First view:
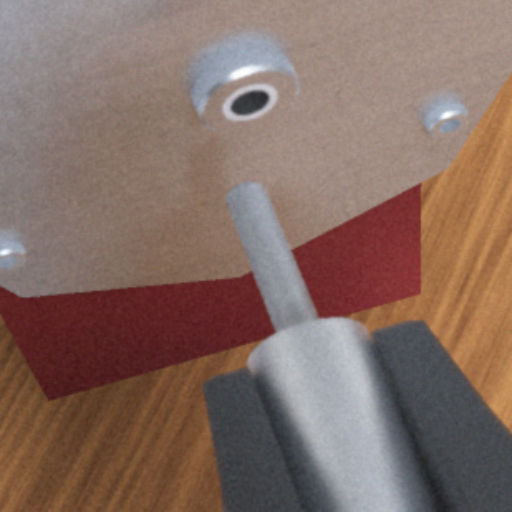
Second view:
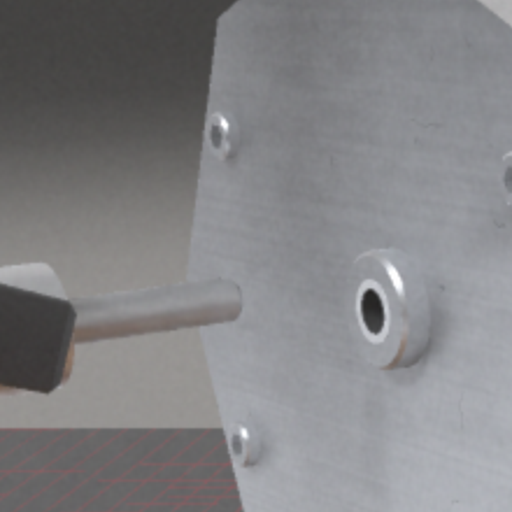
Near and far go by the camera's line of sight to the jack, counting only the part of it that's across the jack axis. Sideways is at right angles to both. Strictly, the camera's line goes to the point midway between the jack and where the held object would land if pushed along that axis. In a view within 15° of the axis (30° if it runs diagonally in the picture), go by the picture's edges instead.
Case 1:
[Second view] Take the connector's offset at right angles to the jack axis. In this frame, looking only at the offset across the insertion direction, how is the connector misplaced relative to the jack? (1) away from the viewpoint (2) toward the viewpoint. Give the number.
1
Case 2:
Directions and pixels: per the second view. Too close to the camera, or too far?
Too far.
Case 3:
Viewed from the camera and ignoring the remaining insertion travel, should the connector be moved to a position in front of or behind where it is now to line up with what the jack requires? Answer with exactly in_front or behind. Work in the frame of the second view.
in_front
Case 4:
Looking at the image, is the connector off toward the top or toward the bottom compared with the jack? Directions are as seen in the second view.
It's off toward the top of the image.
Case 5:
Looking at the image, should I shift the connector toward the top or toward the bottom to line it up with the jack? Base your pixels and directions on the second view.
Shift it toward the bottom of the image.
